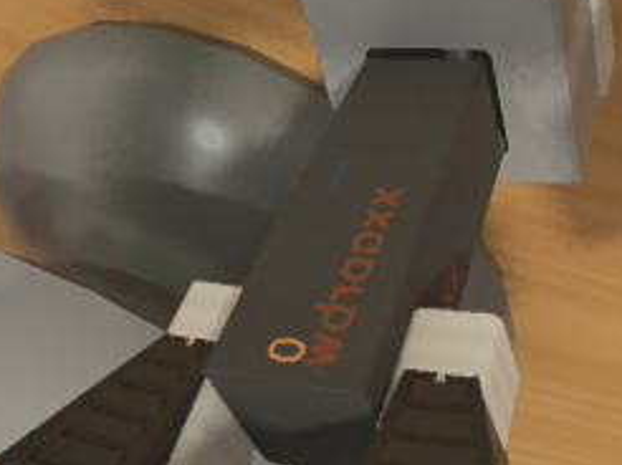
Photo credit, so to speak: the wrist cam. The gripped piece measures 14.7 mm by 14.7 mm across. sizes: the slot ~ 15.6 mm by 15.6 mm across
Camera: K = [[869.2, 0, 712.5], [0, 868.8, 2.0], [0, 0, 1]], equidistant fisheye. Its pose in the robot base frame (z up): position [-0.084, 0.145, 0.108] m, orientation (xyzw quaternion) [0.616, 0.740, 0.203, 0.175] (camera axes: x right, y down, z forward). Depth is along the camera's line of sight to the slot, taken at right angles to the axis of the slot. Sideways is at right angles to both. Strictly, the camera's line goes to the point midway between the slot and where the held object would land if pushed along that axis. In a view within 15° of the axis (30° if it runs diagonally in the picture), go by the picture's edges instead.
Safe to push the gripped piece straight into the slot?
Yes. It's lined up and straight, so guide it straight in.
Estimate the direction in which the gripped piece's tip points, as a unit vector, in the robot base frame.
[0.01, 0.00, -1.00]
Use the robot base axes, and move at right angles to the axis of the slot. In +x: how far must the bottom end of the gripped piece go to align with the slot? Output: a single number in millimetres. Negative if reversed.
0.2
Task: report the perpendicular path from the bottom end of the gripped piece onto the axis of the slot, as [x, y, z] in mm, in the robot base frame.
[0.2, -0.1, 0.0]
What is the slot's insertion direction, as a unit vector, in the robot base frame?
[0.00, 0.00, -1.00]
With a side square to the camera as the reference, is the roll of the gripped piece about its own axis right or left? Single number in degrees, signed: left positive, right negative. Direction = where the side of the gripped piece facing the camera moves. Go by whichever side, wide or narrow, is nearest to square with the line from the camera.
29
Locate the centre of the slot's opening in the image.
(437, 103)
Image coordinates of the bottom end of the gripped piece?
(434, 111)
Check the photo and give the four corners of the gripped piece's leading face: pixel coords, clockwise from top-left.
(362, 58), (484, 59), (504, 161), (390, 156)
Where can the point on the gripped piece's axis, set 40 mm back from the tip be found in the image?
(321, 397)
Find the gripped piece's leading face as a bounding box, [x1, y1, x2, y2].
[362, 58, 504, 161]
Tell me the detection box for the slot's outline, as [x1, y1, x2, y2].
[363, 47, 510, 155]
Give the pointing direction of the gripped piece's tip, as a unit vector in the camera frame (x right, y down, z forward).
[0.01, -0.51, 0.86]
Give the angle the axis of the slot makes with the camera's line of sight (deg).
42°
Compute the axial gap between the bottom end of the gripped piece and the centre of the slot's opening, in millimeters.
1.8 mm
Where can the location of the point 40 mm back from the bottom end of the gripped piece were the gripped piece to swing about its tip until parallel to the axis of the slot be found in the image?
(322, 399)
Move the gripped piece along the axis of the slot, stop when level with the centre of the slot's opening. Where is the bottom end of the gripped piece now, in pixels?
(438, 101)
